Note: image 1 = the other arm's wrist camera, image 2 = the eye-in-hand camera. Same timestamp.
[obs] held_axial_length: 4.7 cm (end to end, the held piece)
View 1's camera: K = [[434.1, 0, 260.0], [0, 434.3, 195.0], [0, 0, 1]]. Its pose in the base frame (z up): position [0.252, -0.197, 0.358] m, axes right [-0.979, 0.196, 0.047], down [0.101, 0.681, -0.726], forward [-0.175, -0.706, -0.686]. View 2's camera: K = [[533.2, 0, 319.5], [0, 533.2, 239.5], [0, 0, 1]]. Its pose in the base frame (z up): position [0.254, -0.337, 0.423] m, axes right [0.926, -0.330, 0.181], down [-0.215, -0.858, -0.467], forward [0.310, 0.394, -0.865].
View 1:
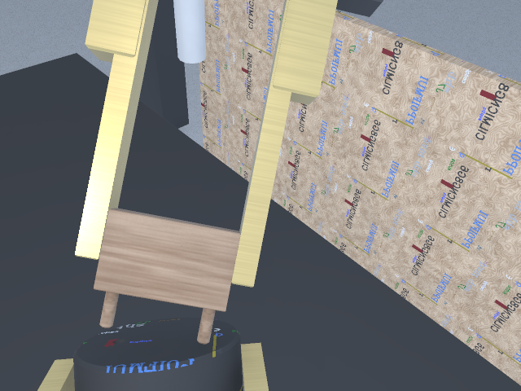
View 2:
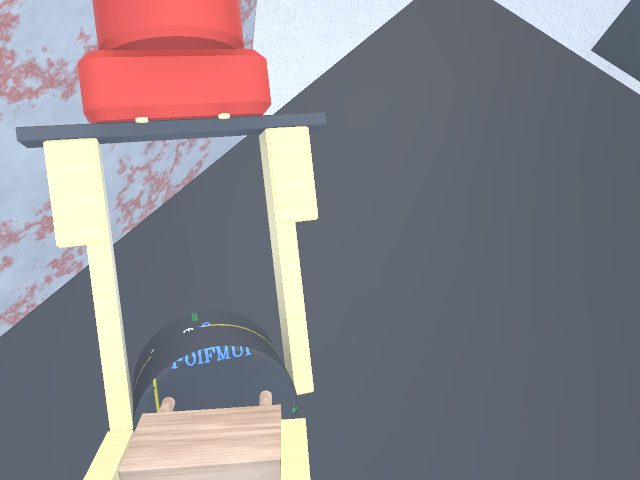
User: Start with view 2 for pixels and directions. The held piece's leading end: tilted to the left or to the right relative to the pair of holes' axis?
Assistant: Right

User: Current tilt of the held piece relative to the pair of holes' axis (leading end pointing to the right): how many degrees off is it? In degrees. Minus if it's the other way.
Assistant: 14

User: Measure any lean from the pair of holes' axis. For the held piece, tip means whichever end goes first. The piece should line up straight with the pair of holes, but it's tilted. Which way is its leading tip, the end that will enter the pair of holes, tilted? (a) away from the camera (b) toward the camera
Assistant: a

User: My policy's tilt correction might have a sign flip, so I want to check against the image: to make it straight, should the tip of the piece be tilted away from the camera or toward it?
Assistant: The tip should be tilted toward the camera.

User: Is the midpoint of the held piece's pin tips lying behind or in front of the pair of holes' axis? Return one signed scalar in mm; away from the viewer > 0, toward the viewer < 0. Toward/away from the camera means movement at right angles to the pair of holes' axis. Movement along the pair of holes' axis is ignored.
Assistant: -15.6

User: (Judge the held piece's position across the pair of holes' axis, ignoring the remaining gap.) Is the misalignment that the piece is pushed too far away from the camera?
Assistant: No
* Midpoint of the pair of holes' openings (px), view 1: (165, 337)
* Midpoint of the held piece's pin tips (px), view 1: (154, 334)
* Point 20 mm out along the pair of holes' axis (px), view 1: (162, 292)
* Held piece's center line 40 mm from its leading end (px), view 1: (173, 238)
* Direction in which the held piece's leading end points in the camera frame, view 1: [-0.19, 0.98, 0.00]
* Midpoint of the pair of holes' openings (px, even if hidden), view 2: (214, 422)
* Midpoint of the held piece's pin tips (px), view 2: (217, 398)
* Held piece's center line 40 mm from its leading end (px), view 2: (204, 463)
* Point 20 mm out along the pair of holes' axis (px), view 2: (221, 452)
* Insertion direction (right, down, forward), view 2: [-0.32, -0.28, 0.91]
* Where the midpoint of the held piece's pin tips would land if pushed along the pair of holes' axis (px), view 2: (215, 390)
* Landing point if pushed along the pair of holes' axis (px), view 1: (155, 349)

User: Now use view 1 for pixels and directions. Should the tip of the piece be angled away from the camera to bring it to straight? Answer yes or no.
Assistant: no

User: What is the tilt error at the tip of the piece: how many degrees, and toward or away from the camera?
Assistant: 4° away from the camera
